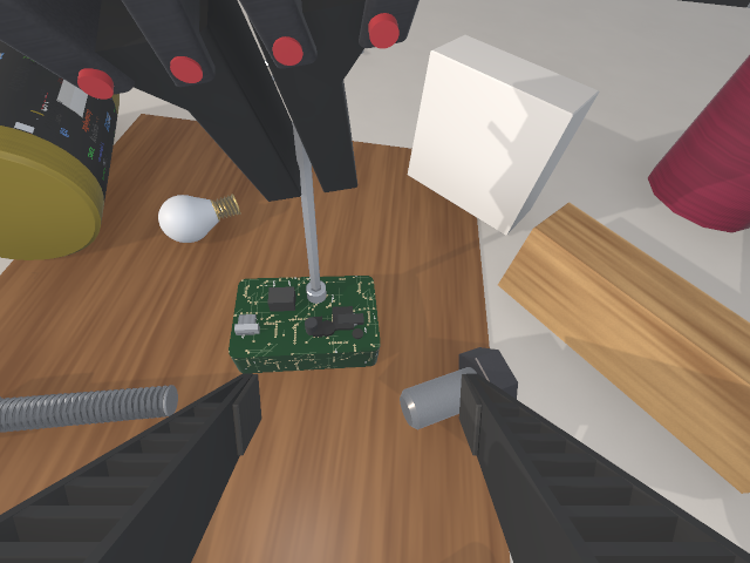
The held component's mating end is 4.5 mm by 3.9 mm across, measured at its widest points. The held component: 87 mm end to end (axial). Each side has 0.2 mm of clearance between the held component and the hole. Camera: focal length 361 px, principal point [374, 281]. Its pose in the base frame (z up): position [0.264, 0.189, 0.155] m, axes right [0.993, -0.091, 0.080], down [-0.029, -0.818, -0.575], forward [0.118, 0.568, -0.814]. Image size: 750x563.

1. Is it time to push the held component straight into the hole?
Yes. It's lined up and straight, so push it straight in.

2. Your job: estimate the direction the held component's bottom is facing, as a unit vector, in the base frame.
[0.00, 0.00, -1.00]

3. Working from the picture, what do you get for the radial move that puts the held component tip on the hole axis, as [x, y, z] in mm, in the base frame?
[0.0, 0.2, 0.0]

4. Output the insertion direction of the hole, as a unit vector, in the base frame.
[0.00, 0.00, -1.00]

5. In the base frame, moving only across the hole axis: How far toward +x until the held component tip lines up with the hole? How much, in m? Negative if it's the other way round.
0.0000
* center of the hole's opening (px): [316, 287]
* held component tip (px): [315, 286]
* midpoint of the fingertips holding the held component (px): [309, 161]
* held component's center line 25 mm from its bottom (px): [312, 248]
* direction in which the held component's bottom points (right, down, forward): [-0.08, 0.57, 0.81]
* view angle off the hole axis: 34°
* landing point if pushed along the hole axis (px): [316, 287]
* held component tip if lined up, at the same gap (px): [315, 285]
